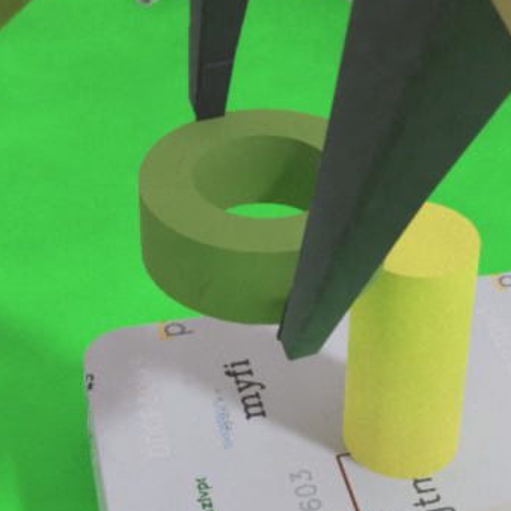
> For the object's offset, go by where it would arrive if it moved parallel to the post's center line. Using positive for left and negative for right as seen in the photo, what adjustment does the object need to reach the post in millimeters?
-23.2 mm

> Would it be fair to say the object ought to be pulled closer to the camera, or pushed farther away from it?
pushed
